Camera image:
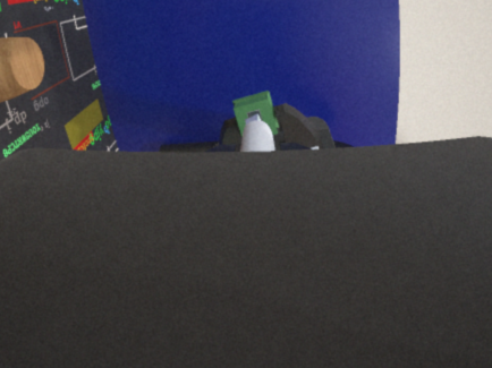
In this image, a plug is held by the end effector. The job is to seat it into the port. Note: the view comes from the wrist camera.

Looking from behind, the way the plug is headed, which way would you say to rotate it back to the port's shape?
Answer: Clockwise.
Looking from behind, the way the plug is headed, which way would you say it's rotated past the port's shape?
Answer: Counterclockwise.
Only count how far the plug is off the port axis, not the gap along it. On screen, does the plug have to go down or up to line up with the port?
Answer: Down
